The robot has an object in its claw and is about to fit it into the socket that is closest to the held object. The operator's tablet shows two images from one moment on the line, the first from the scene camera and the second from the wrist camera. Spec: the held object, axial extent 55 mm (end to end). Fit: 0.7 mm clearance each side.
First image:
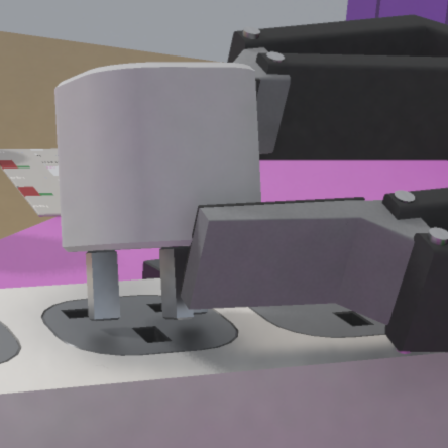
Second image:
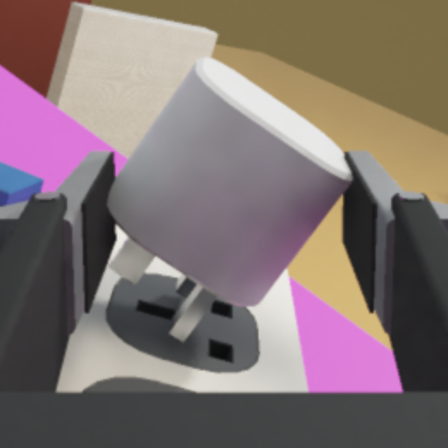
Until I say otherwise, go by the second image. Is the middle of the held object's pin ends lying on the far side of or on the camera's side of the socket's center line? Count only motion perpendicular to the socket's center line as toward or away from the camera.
camera's side
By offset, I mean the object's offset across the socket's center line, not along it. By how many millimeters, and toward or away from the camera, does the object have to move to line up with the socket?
2.0 mm away from the camera.
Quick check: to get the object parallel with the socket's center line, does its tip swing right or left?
right
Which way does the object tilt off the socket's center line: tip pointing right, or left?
left
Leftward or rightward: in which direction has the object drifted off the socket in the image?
Leftward
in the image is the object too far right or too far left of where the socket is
too far left
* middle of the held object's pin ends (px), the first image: (164, 318)
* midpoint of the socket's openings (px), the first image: (139, 323)
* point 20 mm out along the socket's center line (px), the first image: (144, 241)
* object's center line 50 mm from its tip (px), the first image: (153, 97)
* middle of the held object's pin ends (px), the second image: (147, 290)
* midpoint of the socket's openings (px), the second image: (184, 318)
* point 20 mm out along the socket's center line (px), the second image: (207, 245)
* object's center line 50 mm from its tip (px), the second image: (264, 129)
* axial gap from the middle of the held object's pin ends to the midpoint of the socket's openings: 0.51 cm
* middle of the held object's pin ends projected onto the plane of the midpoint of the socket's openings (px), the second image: (141, 308)
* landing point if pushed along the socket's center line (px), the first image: (163, 339)
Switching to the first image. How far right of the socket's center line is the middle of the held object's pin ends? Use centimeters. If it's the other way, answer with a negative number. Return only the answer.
0.57
